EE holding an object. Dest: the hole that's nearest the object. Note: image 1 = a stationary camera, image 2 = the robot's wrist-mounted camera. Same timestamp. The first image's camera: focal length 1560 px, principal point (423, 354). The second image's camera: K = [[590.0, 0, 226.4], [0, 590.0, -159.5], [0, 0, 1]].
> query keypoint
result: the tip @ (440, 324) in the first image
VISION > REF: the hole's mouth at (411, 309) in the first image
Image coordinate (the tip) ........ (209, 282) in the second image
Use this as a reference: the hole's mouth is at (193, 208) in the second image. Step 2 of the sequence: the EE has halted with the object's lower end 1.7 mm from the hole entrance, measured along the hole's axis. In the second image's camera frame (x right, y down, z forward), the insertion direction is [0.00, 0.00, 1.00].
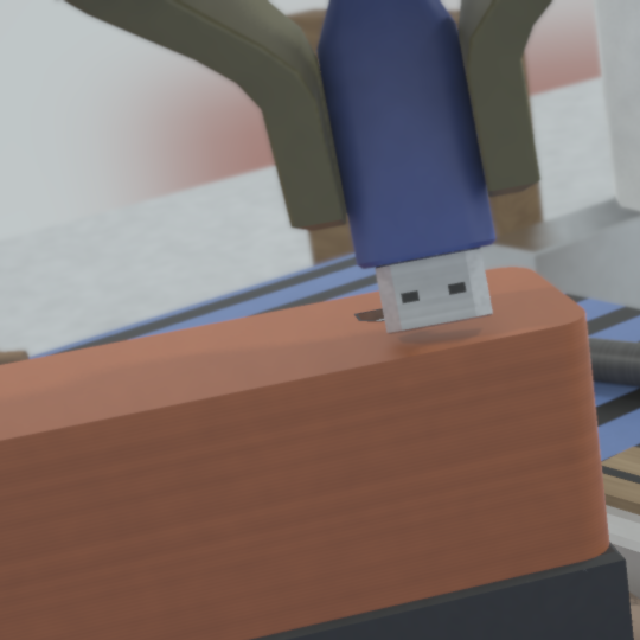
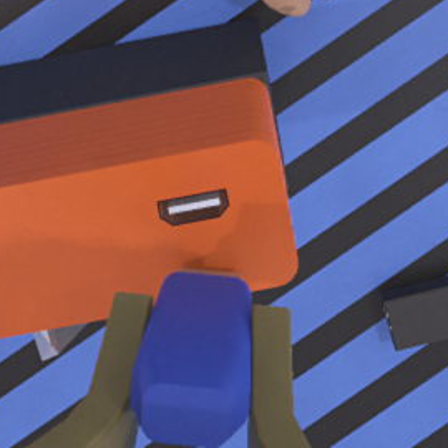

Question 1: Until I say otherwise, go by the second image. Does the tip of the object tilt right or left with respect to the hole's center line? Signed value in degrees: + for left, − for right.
-4
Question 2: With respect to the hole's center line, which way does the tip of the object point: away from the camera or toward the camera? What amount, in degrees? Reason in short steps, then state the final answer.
If it were straight, the object would be seen about 37° from end-on
It's seen about 21° from end-on
Its tail end leans 37 - 21 = 16° toward the camera, so its tip points away from the camera
Answer: Away, 16 deg
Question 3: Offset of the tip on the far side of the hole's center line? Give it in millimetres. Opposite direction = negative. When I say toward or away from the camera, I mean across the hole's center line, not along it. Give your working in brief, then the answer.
The second image: tip at (209, 282), hole at (193, 208)
The first image: tip at (440, 324), hole at (411, 309)
Let g be the gap along the axis, d the offset away from the second image's camera, and s the offset to the right in the second image
s ≈ 4.3 mm
In the second image it looks 13.1 mm out along the axis: 0.53 g + 0.85 d - 0.02 s = 13.1
In the first image it looks -2.6 mm out along the axis: 0.96 g - 0.29 d - 0.02 s = -2.6
Solving: g = 1.7 mm, d = 14.4 mm
Answer: 14.4
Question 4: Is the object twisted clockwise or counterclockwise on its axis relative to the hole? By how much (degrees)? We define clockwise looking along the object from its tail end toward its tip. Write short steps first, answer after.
Across its tip, its midline runs from (176, 279) to (241, 285)
Matched to the hole, that would run from (176, 288) to (241, 275)
So it's rolled about 14° clockwise
Answer: Clockwise, 14 deg
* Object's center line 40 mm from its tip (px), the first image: (383, 20)
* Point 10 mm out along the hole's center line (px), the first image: (401, 240)
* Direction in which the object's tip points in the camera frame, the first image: [0.18, 0.98, 0.04]
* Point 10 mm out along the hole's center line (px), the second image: (190, 239)
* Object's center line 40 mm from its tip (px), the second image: (188, 399)
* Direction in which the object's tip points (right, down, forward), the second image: [0.05, 0.28, 0.96]
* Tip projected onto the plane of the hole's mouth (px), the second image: (209, 276)
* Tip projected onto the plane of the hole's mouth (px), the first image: (441, 337)
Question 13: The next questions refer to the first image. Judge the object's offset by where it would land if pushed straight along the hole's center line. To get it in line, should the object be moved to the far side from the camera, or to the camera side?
To the far side from the camera, 14.7 mm.
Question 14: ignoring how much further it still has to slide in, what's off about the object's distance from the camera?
it's too close
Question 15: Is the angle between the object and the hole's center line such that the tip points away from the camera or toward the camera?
Toward
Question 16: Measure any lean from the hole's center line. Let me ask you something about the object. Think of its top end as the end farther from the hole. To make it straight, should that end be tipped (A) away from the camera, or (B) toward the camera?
B
